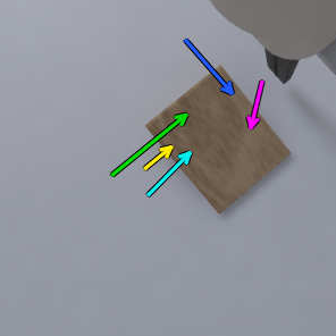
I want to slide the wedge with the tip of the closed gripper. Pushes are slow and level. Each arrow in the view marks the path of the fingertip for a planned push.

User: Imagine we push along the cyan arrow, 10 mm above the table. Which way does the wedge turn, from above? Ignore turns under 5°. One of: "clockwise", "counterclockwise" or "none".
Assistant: none
